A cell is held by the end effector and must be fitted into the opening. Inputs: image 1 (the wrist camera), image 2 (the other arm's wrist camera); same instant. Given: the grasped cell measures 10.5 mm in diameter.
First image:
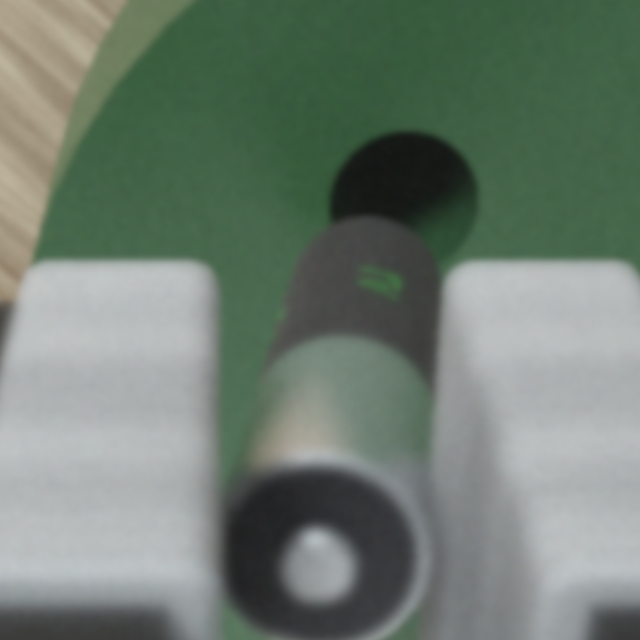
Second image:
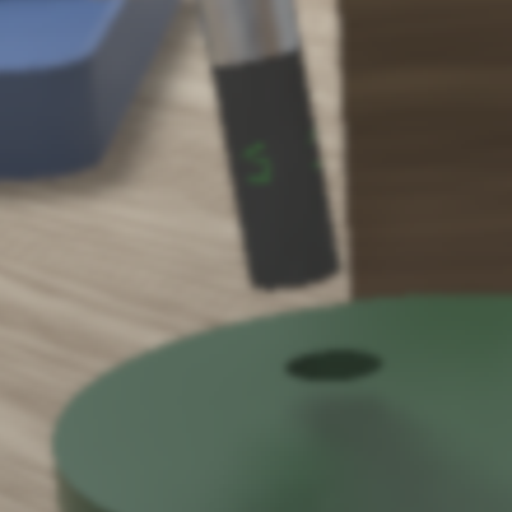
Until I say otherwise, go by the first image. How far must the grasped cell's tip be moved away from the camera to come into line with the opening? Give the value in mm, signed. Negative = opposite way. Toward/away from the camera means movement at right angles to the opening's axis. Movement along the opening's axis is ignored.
-1.2
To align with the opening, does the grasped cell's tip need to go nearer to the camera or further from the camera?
Nearer
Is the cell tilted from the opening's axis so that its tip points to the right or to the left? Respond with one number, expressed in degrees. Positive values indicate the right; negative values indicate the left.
+5.8
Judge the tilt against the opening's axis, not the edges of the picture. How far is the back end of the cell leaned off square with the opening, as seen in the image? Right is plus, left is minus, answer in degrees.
-5.8°
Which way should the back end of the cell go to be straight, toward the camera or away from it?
Away from the camera, by 6.5°.
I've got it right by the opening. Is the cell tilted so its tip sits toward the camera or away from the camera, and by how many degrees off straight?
Tip away from the camera, 6.5°
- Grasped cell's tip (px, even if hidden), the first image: (366, 289)
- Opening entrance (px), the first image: (403, 204)
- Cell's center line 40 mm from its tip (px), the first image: (325, 525)
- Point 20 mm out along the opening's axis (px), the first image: (432, 306)
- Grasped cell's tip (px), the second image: (296, 280)
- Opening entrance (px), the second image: (333, 365)
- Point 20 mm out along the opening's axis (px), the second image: (325, 199)
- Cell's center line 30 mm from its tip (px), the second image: (249, 21)
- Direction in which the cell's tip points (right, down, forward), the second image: [0.22, 0.95, 0.23]
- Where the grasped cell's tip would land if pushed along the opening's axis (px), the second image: (300, 373)
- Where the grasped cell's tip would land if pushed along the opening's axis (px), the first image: (355, 234)
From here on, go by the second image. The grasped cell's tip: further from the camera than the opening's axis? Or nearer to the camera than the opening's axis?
Nearer
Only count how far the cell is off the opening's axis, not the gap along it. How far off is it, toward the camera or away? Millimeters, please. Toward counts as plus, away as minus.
+1.9 mm
